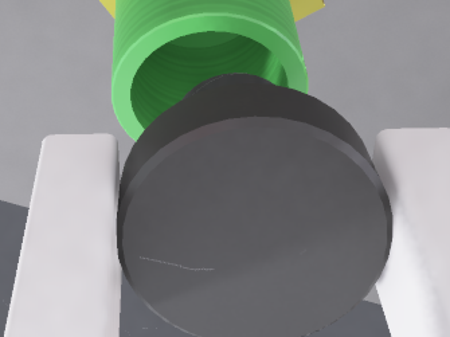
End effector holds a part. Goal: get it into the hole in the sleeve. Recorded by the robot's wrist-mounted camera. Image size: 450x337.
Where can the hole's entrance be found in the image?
(208, 95)
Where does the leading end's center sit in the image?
(234, 130)
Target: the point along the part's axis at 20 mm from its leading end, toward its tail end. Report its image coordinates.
(243, 189)
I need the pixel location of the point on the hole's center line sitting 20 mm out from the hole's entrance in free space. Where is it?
(216, 176)
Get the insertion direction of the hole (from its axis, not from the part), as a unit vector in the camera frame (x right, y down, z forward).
[0.04, -0.66, 0.75]
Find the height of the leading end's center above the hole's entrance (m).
0.005
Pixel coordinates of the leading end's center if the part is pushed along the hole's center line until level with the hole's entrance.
(231, 110)
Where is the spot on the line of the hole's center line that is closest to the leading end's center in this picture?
(210, 115)
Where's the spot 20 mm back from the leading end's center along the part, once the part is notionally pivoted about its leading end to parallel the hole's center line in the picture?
(244, 216)
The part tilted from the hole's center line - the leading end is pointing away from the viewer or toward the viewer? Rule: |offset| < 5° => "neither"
away
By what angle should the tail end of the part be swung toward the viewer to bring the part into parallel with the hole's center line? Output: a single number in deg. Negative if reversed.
-15
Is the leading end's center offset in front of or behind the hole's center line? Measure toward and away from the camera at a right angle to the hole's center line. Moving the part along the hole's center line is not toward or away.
behind
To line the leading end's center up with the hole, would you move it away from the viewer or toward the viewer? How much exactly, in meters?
0.004 m toward
